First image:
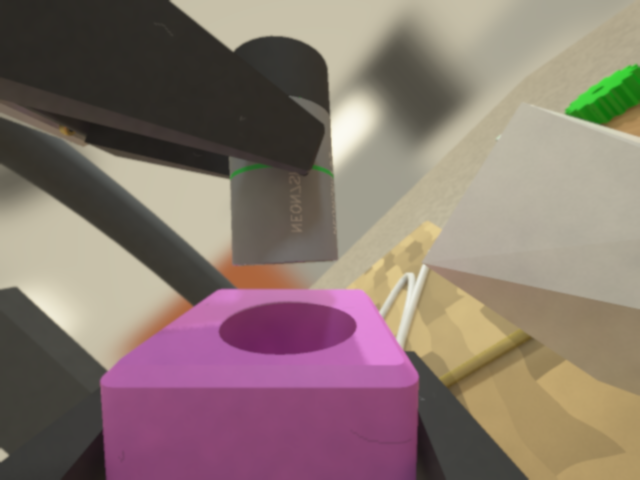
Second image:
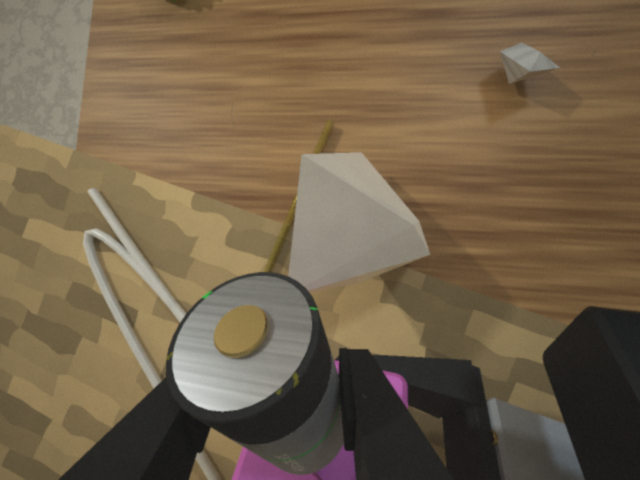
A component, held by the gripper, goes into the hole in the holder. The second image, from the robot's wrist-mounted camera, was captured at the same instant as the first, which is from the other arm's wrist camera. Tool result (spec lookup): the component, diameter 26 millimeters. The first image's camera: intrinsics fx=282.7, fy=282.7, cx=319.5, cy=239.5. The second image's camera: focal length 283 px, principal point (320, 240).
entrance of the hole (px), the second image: (345, 429)
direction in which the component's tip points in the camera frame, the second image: [0.16, 0.71, 0.68]
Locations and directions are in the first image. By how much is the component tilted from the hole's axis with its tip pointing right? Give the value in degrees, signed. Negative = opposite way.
2
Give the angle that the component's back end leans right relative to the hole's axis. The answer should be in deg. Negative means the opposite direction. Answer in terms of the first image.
-2
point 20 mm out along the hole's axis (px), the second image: (350, 408)
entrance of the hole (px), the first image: (289, 322)
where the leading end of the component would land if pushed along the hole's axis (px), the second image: (305, 426)
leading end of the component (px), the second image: (304, 416)
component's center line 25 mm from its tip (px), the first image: (282, 166)
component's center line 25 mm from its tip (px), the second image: (281, 385)
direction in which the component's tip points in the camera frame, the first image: [0.05, 1.00, -0.08]
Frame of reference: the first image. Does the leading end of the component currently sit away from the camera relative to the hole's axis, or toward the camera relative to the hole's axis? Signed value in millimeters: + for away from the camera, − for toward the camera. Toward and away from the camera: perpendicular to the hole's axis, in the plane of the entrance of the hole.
12.5
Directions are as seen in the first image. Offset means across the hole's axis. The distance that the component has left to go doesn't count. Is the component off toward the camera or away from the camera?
away from the camera
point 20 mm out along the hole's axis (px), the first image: (288, 227)
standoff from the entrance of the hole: 10.5 mm
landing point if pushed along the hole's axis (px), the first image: (286, 304)
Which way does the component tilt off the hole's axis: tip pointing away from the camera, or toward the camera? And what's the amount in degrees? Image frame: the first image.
9 degrees toward
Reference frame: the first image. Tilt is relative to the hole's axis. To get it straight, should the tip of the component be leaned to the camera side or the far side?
Lean it 9° to the far side.
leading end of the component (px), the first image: (286, 263)
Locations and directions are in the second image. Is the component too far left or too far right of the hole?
left
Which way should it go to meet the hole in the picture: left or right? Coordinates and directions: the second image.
Right
